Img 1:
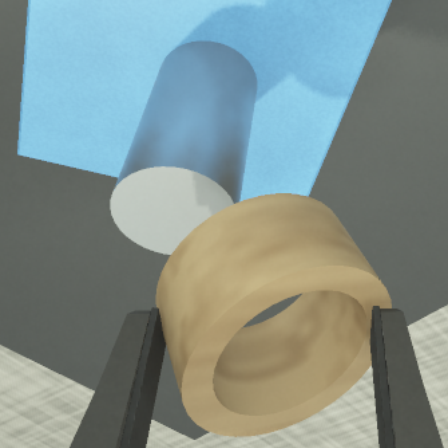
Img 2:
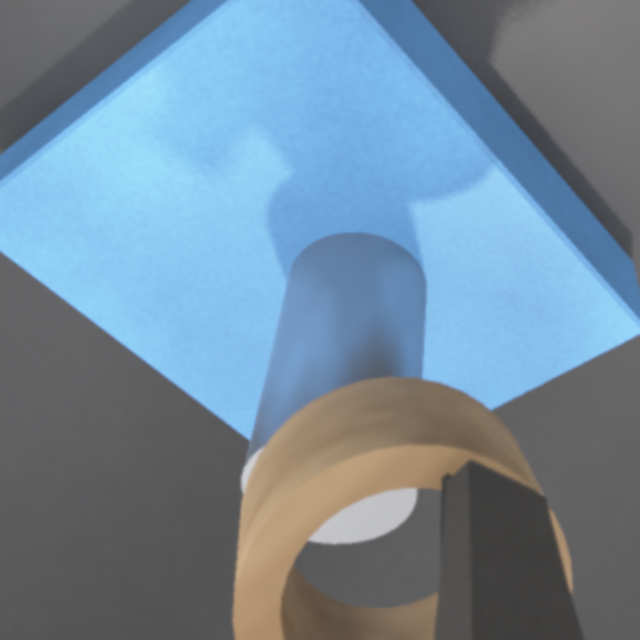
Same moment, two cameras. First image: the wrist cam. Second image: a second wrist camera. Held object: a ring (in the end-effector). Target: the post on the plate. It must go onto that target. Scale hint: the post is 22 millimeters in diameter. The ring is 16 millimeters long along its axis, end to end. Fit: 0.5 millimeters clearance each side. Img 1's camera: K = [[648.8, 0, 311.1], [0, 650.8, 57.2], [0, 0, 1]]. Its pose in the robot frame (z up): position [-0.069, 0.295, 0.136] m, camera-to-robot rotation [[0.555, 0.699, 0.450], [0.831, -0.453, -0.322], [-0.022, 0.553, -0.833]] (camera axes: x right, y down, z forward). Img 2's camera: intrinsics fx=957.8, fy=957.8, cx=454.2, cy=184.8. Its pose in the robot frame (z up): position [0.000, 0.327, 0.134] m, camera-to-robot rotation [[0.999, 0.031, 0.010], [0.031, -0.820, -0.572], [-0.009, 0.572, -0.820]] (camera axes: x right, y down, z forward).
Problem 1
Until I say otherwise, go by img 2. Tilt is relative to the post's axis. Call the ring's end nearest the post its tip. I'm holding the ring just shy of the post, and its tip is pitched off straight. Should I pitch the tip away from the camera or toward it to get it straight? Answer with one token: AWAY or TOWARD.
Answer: TOWARD
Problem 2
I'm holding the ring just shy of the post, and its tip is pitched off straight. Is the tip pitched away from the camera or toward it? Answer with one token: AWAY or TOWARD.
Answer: AWAY
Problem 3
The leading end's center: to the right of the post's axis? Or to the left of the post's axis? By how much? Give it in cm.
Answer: right, 0.71 cm
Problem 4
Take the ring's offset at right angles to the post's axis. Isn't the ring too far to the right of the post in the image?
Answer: Yes
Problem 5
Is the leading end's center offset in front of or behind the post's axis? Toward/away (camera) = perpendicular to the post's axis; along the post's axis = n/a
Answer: in front
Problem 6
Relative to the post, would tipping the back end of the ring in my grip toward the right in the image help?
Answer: No
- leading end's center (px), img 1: (255, 273)
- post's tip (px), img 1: (173, 213)
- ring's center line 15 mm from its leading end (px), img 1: (291, 350)
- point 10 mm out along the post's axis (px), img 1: (161, 260)
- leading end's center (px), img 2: (389, 512)
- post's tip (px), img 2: (329, 490)
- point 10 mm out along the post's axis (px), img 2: (319, 561)
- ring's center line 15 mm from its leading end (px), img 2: (406, 597)
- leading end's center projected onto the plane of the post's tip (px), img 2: (396, 423)
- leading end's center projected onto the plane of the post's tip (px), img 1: (261, 214)
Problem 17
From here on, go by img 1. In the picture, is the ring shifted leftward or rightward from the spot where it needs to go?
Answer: It's shifted rightward.
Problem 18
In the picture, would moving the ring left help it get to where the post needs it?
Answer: Yes
